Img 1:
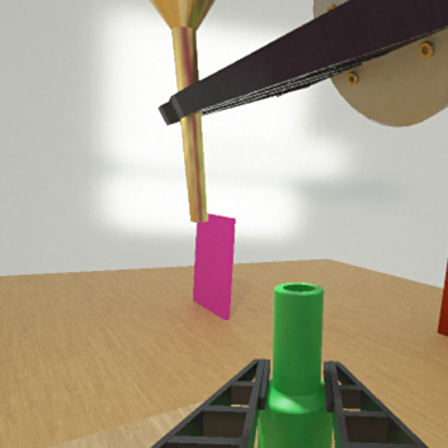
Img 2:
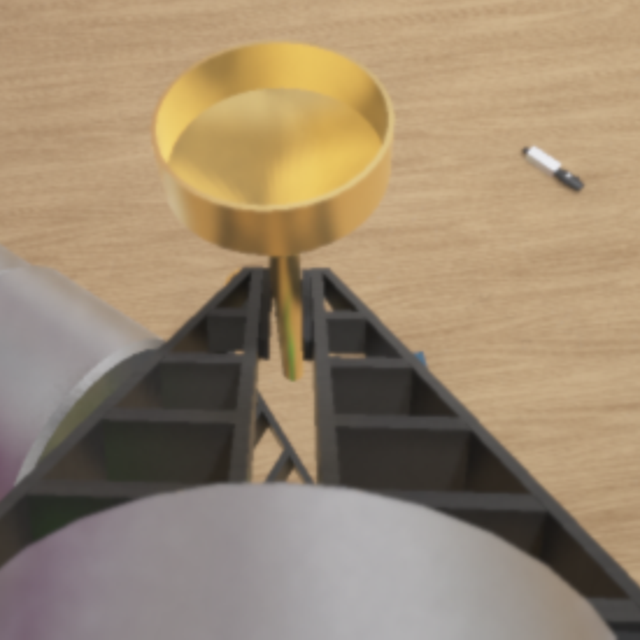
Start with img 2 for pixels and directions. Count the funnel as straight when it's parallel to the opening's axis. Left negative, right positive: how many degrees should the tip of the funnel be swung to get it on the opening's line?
-3°
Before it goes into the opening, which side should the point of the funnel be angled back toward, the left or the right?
It should be angled back toward the left.
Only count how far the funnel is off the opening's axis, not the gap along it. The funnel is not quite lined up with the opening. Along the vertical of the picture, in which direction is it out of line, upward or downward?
Upward
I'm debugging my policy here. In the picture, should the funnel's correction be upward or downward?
Downward
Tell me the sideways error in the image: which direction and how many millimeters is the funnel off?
Left, 1.3 mm
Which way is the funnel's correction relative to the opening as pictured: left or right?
Right
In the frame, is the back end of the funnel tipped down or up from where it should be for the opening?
up
